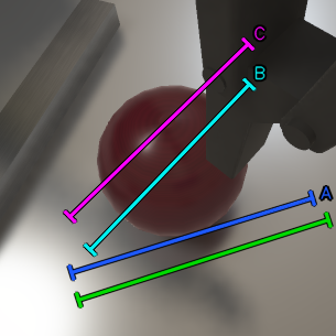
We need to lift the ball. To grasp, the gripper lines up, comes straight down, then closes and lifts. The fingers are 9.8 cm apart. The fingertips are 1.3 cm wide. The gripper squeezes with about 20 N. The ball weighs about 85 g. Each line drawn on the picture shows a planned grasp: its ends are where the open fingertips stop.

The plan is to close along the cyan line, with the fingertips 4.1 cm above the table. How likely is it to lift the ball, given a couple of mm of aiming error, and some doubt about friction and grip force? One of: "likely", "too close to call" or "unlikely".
likely
